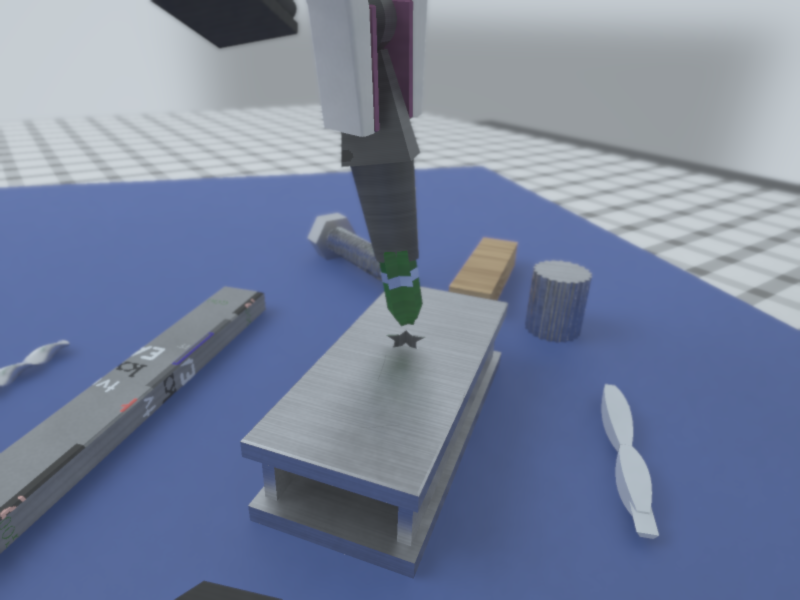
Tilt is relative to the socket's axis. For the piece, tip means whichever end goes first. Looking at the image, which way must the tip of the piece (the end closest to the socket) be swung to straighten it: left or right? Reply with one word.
left

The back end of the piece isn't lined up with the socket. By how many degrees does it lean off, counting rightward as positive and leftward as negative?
-10.3°

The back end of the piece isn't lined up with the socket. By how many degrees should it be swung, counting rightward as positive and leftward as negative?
+10.3°

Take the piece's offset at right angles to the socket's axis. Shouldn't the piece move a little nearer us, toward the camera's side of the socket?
Yes
